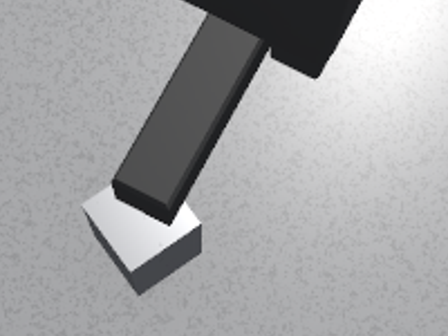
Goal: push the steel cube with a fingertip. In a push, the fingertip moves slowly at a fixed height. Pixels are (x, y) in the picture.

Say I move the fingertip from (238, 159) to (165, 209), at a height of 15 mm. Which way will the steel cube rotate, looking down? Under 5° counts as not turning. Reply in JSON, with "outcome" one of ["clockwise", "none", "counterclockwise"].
{"outcome": "none"}
